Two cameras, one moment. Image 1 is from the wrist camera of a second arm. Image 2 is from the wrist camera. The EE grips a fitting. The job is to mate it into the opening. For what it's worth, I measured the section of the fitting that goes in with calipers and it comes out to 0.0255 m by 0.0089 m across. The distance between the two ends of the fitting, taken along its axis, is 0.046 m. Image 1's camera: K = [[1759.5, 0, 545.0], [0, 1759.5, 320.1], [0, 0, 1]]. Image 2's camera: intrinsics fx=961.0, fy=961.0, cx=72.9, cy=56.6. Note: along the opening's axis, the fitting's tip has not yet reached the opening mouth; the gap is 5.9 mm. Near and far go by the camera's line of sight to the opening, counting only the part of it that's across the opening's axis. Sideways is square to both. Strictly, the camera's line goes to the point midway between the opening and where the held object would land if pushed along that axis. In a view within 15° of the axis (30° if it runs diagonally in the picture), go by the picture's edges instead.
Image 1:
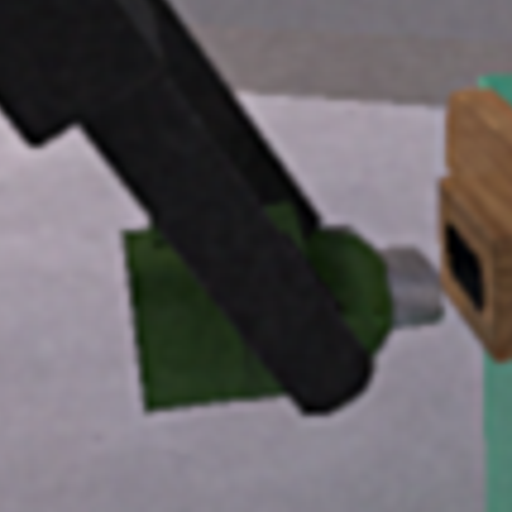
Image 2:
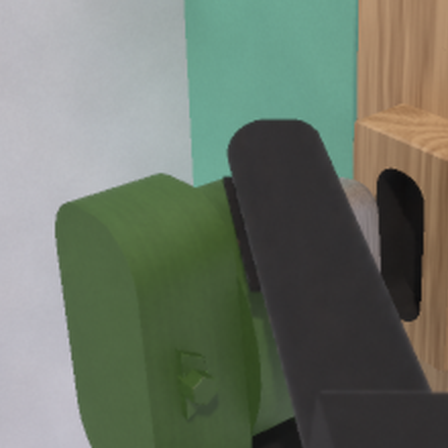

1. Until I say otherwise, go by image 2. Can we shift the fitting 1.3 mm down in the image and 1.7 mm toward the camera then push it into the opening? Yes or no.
No. Swing the fitting's rear end 2° down in the image, pivoting on its tip. Roll it 7° clockwise, as seen from its rear end. Then make that move, and guide it straight in.
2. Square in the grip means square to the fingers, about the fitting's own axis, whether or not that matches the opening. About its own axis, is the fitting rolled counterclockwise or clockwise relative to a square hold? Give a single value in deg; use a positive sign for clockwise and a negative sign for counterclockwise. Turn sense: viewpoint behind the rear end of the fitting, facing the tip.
-15
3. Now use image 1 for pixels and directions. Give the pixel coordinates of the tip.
[428, 283]
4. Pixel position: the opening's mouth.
[464, 266]
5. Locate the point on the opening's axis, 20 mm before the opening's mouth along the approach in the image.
[338, 278]
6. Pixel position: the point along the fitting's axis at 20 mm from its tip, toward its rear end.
[300, 298]
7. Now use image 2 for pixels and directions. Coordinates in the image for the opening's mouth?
[398, 246]
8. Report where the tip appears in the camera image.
[360, 254]
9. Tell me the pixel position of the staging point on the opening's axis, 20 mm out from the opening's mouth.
[300, 292]
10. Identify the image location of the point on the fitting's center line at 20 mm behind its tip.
[256, 295]
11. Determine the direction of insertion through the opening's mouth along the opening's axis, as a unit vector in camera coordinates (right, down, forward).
[0.86, -0.25, 0.44]
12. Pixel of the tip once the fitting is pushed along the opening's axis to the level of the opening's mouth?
[387, 241]
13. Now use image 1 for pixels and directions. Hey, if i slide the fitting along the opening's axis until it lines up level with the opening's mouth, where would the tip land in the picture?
[465, 279]
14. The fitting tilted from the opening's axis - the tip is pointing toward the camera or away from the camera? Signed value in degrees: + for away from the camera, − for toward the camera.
-2
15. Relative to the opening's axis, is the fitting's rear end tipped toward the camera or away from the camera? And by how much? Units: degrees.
2° away
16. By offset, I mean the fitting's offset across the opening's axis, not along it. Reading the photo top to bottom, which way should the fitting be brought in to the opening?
Toward the top
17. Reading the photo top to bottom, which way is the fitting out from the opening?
Toward the bottom
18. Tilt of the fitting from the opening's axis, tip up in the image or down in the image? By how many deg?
1° up
